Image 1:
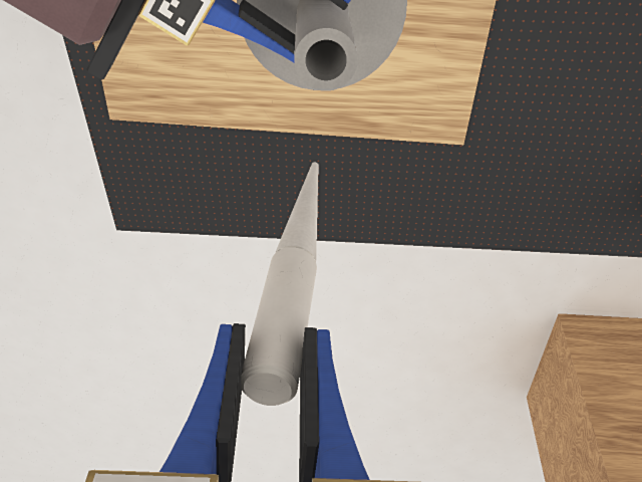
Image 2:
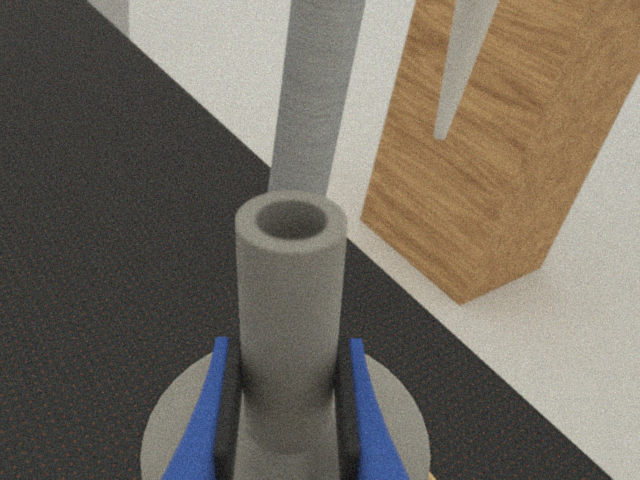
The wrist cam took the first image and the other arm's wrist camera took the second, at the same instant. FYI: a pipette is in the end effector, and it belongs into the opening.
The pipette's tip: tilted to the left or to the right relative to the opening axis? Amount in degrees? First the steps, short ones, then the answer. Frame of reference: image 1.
Tip at (315, 165)
50 mm back along its center line: (293, 268)
If it were straight, that would be at (317, 269)
The difference has a component of 24.0 px to the left
At about 4.37 px/mm, that's 24.0 / 4.37 = 5.5 mm
Its tail end leans asin(5.5 / 50) = 6° that way, so its tip points to the right
Final answer: right, 6 deg

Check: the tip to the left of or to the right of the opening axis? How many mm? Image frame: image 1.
left, 4.5 mm

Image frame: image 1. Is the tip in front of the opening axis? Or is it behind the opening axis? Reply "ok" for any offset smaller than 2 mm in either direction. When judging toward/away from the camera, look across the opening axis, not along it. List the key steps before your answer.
Image 1: tip at (315, 165), opening at (326, 60)
Image 2: tip at (439, 136), opening at (291, 219)
Let g be the gap along the axis, d the offset away from image 1's camera, and s the offset to the right in image 1
s ≈ -4.5 mm
In image 1 it looks 29.3 mm out along the axis: 0.32 g + 0.95 d + 0.04 s = 29.3
In image 2 it looks 14.8 mm out along the axis: 0.83 g + 0.34 d + 0.44 s = 14.8
Solving: g = 8.7 mm, d = 28.1 mm
Final answer: behind
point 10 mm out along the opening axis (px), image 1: (327, 73)
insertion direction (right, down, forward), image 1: [-0.02, -0.58, 0.82]
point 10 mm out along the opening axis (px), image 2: (292, 163)
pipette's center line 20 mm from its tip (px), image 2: (471, 21)
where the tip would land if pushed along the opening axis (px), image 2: (431, 179)
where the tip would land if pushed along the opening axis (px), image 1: (314, 152)
